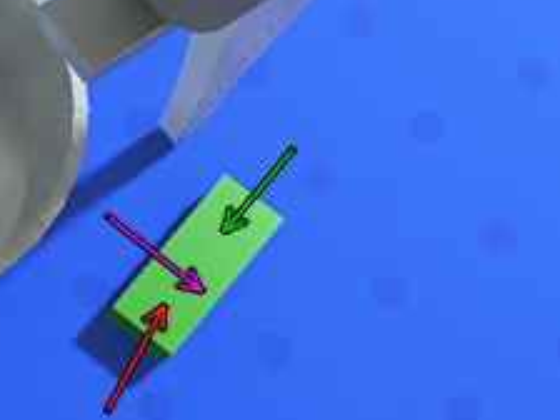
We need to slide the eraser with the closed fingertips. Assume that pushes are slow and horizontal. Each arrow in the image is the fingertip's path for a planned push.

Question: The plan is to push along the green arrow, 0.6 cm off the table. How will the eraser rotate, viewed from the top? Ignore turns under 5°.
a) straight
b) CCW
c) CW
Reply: a
